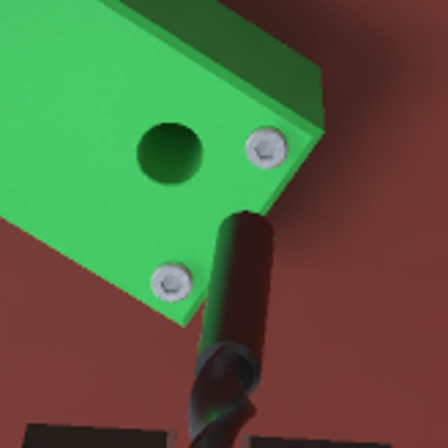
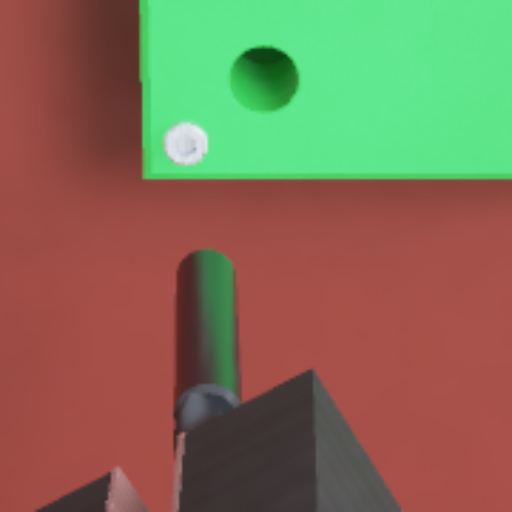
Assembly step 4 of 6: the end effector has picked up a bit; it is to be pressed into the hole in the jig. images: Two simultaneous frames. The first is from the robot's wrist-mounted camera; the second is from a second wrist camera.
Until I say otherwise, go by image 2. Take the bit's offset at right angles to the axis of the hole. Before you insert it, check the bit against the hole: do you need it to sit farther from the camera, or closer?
Closer
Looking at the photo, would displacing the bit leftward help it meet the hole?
No
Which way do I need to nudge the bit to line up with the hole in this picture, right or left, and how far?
Right, 5.8 mm
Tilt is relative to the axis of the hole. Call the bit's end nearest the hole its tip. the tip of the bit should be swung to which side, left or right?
right
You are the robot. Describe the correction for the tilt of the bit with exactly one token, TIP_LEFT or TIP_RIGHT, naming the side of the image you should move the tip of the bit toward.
TIP_RIGHT
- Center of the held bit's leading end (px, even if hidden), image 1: [246, 235]
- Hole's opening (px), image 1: [170, 154]
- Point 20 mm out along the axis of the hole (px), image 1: [163, 209]
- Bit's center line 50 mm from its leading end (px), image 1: [219, 435]
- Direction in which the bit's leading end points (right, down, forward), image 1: [0.07, -0.42, 0.90]
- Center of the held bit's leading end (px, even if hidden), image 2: [206, 275]
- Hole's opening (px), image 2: [263, 80]
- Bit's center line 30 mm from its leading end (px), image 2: [208, 387]
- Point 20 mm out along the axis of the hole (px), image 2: [263, 133]
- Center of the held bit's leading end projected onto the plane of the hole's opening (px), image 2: [214, 152]
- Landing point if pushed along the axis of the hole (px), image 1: [249, 121]
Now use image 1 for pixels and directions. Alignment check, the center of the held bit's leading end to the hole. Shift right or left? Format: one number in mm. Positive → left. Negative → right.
10.0
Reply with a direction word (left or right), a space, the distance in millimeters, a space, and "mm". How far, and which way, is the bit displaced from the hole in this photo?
right 10.0 mm
